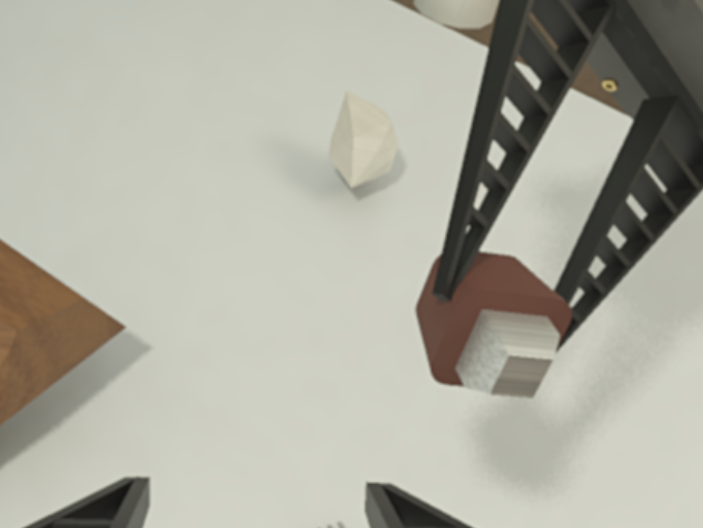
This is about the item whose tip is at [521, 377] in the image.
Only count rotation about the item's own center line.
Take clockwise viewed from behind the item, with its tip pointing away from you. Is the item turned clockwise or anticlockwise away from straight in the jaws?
Clockwise

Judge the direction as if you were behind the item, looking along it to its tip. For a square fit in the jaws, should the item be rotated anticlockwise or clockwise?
Anticlockwise

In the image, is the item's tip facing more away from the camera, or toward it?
Toward

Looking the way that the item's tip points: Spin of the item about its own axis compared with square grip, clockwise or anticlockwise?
Clockwise
